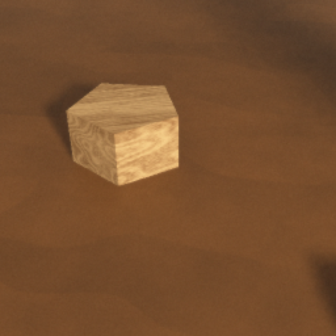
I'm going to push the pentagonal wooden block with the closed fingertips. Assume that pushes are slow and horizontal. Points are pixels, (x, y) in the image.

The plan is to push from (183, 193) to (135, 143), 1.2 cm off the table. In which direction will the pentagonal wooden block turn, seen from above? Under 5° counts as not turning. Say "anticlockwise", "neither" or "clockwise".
neither
